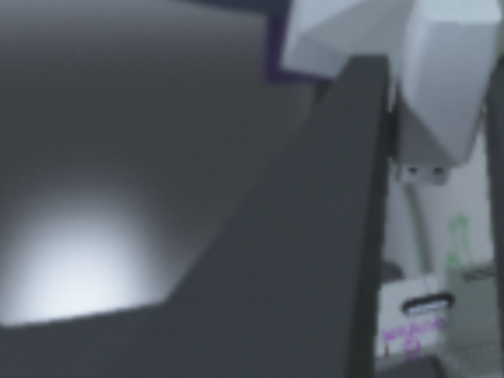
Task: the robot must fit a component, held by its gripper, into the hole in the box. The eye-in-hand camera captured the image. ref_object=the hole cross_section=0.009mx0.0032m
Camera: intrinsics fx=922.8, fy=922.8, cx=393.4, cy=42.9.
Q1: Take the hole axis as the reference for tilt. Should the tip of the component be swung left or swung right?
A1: It should be swung right.

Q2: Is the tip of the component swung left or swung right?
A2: It's swung left.

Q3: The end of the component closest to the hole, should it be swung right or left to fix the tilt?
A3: It should be swung right.

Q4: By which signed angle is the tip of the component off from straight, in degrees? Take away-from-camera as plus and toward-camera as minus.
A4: -1.8°

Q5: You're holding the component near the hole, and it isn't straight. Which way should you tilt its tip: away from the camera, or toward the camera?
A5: away

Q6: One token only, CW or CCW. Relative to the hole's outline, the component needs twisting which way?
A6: CCW

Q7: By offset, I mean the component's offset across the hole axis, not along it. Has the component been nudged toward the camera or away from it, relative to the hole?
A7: Away from it
